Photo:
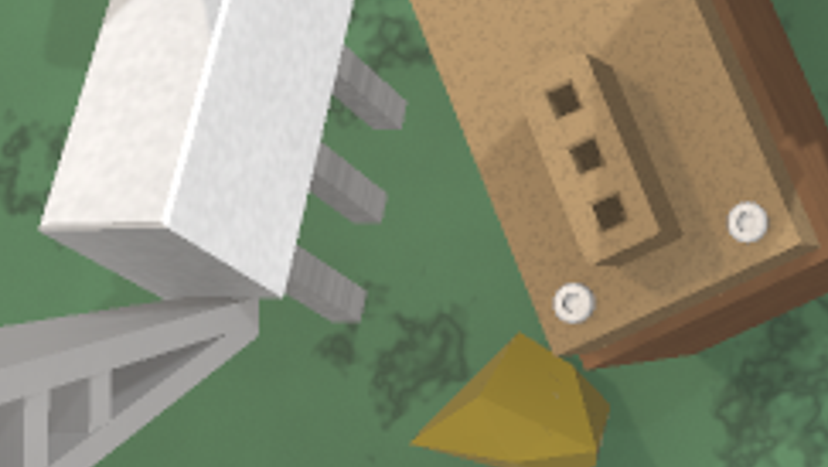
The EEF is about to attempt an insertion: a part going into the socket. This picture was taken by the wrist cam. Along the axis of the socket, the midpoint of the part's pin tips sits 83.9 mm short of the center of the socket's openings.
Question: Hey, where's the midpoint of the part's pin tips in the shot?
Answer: (370, 208)
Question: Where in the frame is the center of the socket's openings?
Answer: (585, 156)
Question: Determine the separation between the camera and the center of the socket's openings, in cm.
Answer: 21.8 cm
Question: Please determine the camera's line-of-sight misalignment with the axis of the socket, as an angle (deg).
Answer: 17
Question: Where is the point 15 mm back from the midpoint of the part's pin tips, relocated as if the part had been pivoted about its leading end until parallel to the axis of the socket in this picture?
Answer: (282, 196)
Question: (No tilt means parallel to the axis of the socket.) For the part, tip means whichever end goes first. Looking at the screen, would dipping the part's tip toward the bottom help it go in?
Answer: No
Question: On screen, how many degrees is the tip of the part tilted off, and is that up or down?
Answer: 17°, down
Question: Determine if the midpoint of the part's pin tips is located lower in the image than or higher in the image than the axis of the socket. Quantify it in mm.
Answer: 10 mm lower
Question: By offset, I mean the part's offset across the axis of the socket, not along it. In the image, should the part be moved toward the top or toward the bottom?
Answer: Top
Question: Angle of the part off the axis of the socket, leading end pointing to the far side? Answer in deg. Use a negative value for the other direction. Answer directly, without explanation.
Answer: -11
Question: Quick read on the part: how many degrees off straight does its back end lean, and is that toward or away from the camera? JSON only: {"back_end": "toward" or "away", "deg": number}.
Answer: {"back_end": "away", "deg": 11}
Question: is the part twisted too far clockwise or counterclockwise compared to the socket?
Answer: clockwise
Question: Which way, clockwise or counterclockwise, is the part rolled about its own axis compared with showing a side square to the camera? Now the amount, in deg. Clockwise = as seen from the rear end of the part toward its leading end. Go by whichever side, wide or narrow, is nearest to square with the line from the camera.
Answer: 33° counterclockwise
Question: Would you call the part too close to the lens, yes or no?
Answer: Yes
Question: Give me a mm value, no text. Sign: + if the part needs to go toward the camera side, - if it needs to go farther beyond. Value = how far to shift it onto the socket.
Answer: -10
